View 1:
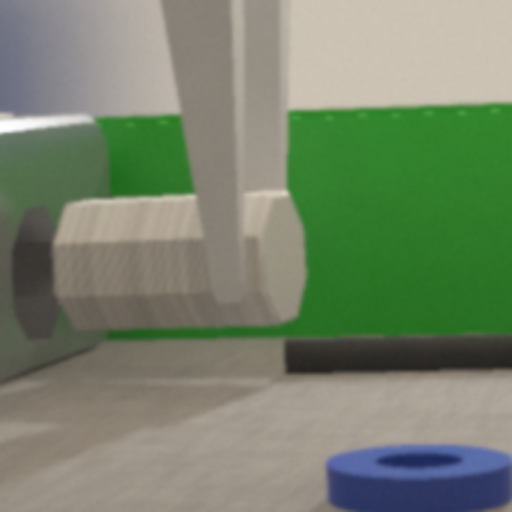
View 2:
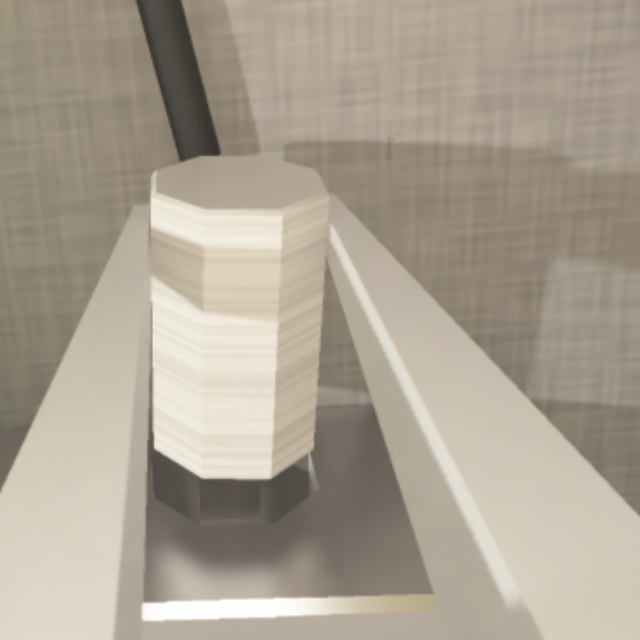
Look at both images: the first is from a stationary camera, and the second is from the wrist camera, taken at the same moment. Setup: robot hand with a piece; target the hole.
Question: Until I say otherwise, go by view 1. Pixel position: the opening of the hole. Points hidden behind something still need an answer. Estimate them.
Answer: (38, 275)
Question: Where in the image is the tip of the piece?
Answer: (78, 264)
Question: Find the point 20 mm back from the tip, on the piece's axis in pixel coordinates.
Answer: (165, 261)
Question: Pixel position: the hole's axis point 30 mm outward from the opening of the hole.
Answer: (171, 274)
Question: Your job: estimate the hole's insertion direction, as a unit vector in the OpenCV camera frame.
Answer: [-0.95, 0.02, 0.32]
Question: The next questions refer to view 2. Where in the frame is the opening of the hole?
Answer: (231, 471)
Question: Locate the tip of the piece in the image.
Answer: (231, 433)
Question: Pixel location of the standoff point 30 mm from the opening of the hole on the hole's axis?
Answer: (224, 320)
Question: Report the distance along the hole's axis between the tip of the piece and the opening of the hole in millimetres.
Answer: 9.3 mm
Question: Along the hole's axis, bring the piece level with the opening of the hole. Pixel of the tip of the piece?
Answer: (233, 478)
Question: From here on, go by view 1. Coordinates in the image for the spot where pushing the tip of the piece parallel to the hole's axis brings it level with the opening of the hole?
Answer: (37, 265)
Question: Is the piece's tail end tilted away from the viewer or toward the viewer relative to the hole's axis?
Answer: Toward
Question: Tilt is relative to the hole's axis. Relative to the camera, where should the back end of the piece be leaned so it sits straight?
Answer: Away from the camera
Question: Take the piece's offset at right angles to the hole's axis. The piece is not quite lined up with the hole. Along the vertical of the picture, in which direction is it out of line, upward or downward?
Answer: Upward
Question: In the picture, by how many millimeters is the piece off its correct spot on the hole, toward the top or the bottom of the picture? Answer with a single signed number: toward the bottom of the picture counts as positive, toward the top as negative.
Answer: -2.2 mm
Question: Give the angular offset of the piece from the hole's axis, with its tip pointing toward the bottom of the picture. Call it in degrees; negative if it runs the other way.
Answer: 1
